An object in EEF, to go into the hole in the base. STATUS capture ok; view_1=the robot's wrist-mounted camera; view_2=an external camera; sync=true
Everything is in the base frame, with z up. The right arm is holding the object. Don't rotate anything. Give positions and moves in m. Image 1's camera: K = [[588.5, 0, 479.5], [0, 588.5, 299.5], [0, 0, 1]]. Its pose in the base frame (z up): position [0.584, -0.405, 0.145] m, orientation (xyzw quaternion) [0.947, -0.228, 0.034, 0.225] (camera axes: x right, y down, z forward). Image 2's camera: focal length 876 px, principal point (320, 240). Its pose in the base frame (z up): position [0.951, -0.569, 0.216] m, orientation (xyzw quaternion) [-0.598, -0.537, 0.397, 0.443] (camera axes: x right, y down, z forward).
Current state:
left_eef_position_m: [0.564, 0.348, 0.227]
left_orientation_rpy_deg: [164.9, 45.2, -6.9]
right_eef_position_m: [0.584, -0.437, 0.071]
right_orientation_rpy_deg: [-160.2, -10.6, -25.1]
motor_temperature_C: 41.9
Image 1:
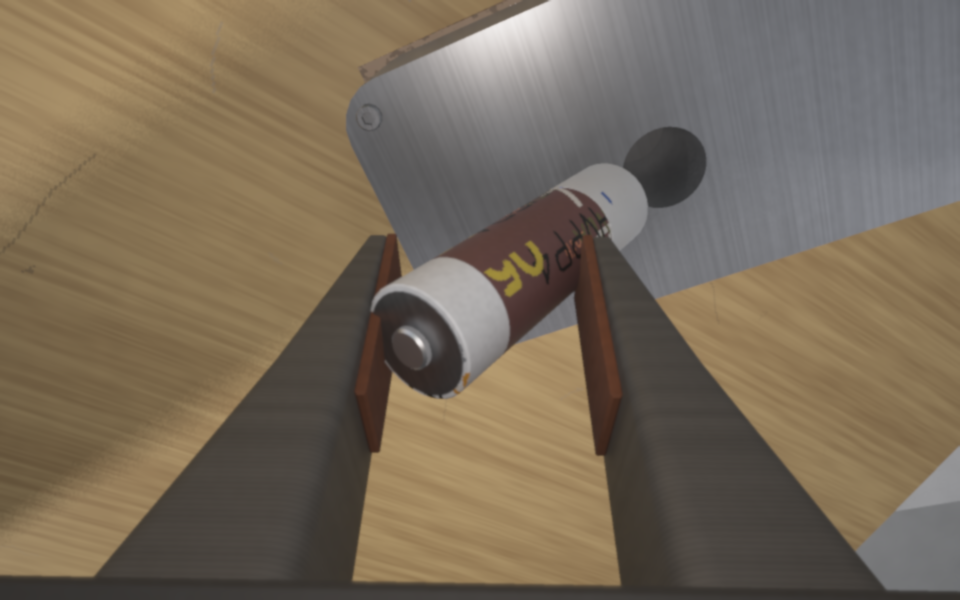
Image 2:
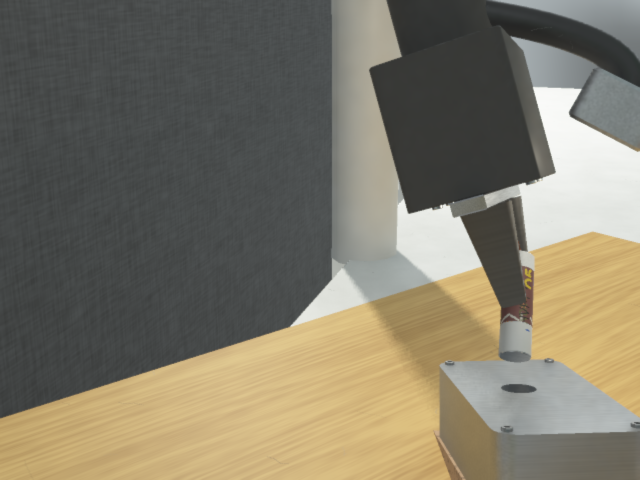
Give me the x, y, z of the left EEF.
[0.564, 0.348, 0.227]
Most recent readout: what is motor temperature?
41.9 C
